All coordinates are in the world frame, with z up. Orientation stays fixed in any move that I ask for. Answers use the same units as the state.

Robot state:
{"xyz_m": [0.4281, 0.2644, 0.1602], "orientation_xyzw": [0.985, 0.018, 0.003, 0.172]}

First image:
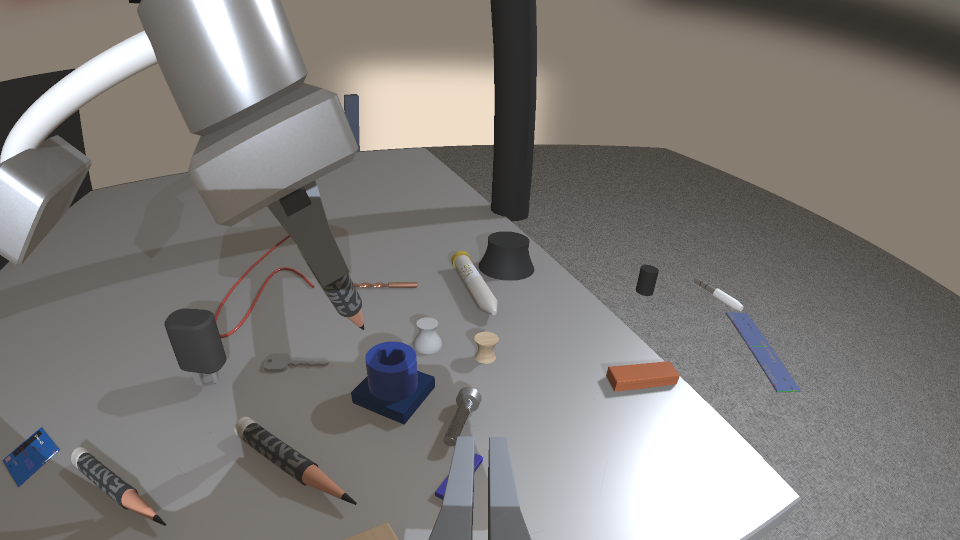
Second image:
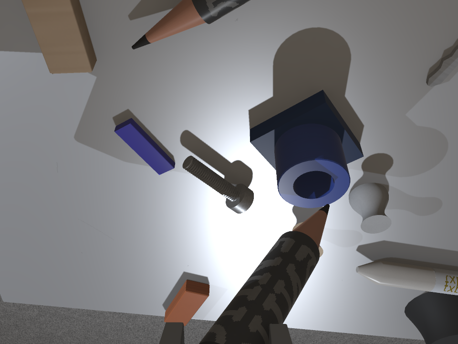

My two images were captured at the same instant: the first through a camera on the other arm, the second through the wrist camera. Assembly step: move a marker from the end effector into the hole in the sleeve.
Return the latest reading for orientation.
[0.985, 0.018, 0.003, 0.172]
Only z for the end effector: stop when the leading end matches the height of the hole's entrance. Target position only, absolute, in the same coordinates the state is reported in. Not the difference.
[0.4281, 0.2644, 0.1351]
